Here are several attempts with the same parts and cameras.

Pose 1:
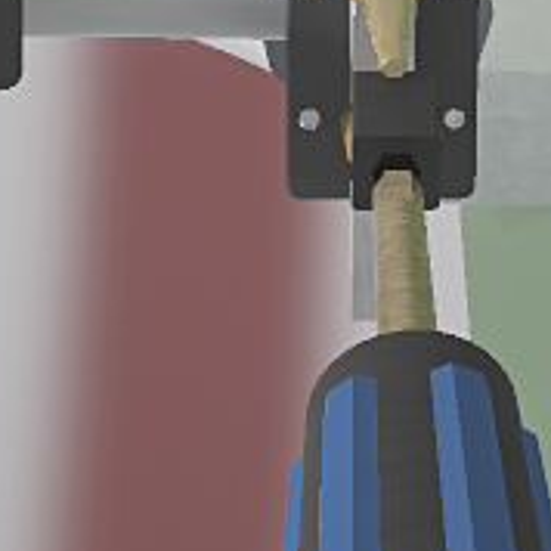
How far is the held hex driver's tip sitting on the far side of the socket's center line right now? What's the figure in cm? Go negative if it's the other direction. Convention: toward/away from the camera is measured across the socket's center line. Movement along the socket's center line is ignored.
0.00

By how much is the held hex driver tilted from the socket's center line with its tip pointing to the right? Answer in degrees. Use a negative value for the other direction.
0

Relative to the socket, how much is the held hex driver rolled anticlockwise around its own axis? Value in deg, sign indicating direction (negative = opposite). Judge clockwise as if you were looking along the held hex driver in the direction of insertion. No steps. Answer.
0
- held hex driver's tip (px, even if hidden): [397, 188]
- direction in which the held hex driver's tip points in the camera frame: [-0.07, -0.34, 0.94]
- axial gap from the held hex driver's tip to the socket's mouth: 0.48 cm

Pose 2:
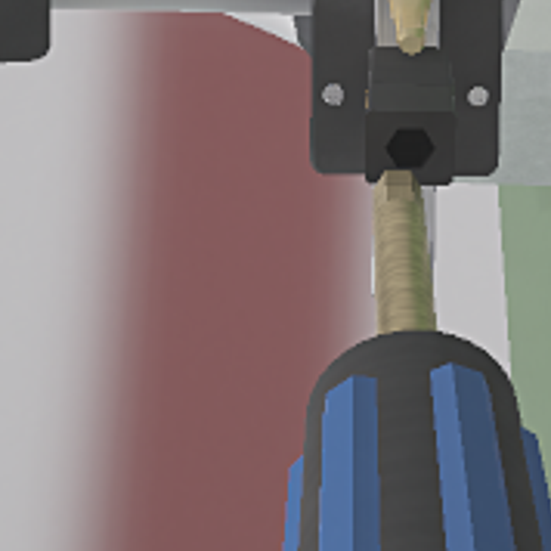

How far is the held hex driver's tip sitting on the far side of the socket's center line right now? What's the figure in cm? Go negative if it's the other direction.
0.33

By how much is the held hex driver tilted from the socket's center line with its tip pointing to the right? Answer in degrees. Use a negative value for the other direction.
-2

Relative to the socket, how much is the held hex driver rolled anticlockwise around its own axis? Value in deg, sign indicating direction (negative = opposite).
0
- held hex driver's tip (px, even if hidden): [397, 188]
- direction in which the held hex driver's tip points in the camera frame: [-0.07, -0.34, 0.94]
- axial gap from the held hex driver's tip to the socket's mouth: 0.66 cm

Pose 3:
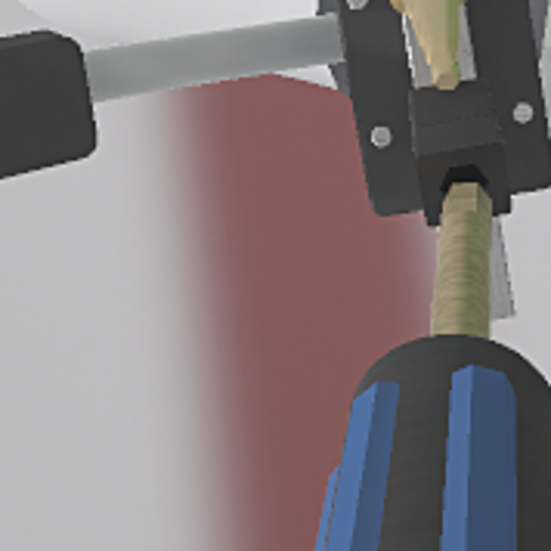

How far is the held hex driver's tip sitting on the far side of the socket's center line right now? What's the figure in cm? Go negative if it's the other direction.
0.00

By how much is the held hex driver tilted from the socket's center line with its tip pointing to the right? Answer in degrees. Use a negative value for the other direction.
6

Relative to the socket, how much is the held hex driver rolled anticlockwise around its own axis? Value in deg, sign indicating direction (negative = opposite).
-2
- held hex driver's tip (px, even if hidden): [467, 201]
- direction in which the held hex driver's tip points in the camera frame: [0.04, -0.32, 0.95]
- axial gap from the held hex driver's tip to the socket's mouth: 0.51 cm

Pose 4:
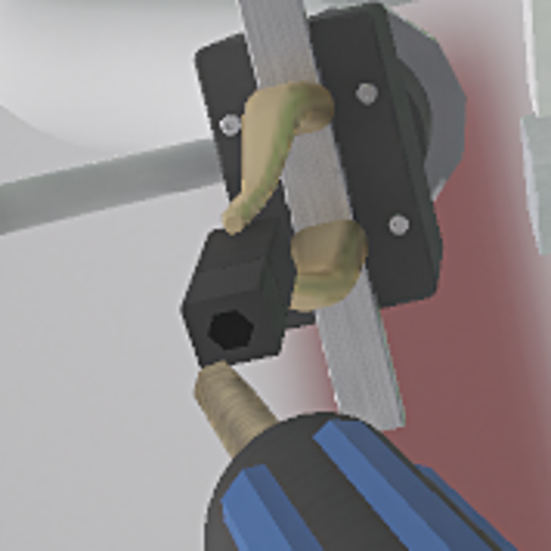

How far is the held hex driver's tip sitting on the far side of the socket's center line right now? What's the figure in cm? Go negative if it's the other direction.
-0.12

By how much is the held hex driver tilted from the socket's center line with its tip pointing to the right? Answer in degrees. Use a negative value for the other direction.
-15

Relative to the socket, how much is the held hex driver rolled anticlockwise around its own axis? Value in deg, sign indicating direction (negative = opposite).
-2
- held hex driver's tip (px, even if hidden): [216, 384]
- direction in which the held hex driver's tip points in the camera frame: [-0.38, 0.01, 0.92]
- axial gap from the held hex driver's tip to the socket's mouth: 1.66 cm

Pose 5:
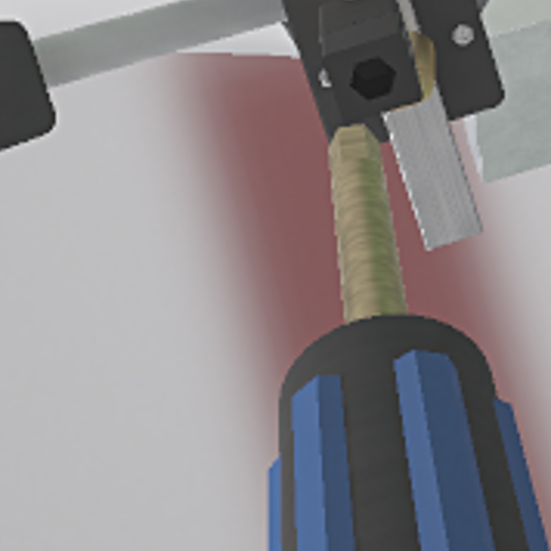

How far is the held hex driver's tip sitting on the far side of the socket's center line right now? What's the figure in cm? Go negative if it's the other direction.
0.18

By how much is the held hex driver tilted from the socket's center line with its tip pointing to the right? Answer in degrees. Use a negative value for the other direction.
-1

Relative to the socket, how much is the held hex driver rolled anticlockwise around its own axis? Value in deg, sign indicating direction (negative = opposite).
-11
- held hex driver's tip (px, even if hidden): [353, 143]
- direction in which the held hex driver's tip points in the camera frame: [-0.14, -0.43, 0.89]
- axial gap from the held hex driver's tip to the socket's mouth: 1.96 cm

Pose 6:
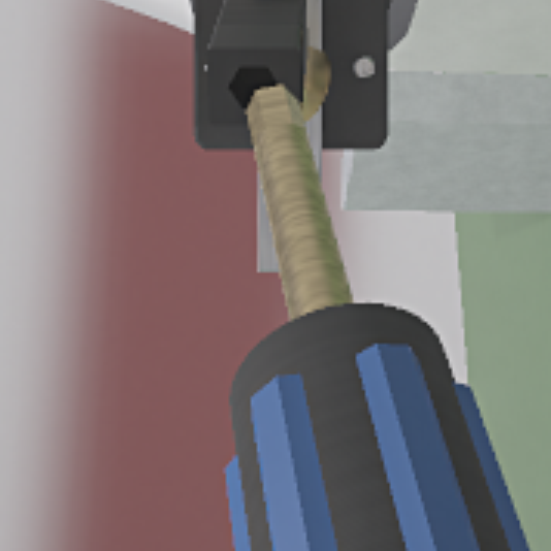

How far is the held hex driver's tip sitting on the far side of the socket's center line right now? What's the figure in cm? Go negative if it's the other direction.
-0.25

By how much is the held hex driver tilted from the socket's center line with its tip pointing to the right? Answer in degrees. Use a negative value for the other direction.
-13

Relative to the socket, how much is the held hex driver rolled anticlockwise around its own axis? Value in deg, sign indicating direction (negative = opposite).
6
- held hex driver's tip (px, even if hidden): [271, 104]
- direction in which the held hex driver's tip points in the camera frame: [-0.26, -0.50, 0.82]
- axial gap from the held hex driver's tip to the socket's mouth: 1.06 cm

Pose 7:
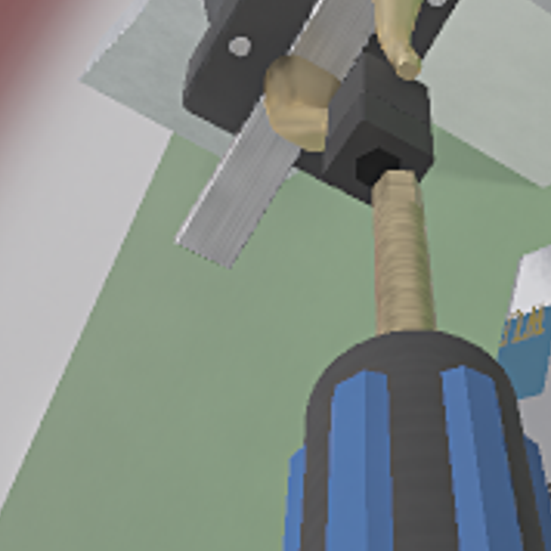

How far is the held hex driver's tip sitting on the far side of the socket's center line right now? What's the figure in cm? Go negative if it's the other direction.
-0.16

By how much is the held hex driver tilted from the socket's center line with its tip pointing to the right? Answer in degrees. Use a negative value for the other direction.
-1
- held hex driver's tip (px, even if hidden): [397, 188]
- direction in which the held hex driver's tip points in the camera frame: [-0.07, -0.34, 0.94]
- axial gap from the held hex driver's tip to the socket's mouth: 0.87 cm

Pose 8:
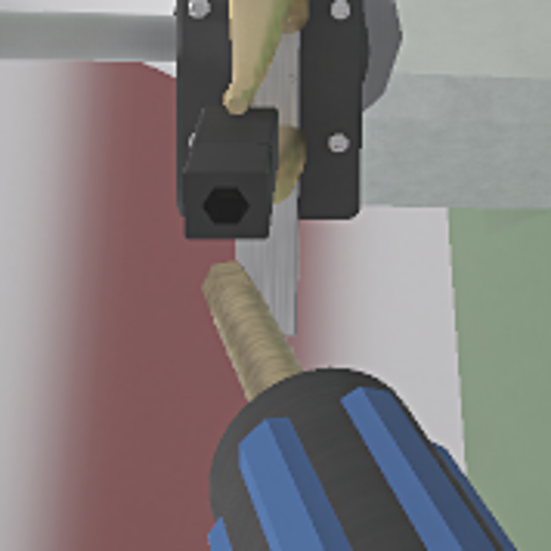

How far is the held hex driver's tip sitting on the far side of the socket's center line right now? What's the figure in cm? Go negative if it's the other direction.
0.08

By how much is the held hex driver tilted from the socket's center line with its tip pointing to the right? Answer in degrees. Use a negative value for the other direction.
-14

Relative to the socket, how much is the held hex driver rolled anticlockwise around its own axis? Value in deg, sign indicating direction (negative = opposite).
2
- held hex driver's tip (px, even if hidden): [225, 282]
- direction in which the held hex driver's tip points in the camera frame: [-0.36, -0.18, 0.92]
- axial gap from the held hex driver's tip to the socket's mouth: 2.08 cm
